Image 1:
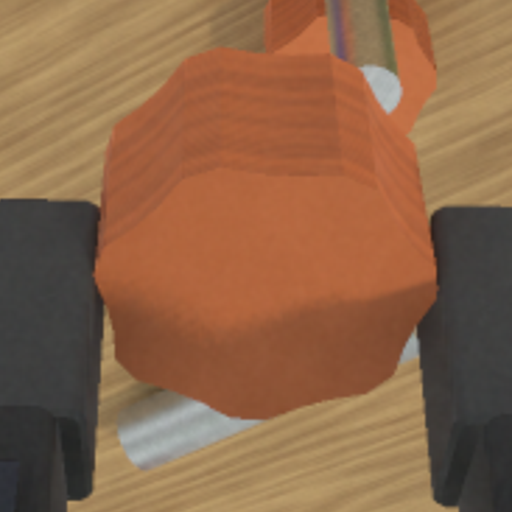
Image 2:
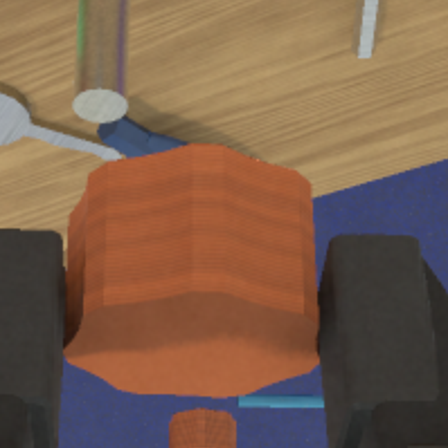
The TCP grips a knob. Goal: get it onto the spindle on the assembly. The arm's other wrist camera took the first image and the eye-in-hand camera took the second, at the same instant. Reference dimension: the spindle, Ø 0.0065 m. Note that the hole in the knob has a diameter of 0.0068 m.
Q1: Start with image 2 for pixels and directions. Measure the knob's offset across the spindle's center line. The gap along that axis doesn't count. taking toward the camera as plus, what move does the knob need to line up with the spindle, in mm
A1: +0.8 mm
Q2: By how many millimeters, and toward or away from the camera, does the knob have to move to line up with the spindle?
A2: 0.8 mm toward the camera.
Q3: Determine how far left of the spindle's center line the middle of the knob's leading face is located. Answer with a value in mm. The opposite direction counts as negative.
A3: -10.9
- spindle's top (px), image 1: [367, 93]
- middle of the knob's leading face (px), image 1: [259, 174]
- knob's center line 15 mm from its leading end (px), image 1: [263, 283]
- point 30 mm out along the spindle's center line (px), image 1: [394, 303]
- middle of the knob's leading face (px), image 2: [193, 211]
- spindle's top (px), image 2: [100, 106]
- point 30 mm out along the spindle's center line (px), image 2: [91, 334]
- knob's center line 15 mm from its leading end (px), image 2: [193, 331]
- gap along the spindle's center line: 14.0 mm
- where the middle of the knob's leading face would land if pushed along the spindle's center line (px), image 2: [192, 111]
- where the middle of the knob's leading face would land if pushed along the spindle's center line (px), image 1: [256, 85]
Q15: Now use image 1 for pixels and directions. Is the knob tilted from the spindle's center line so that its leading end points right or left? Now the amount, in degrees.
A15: 0°
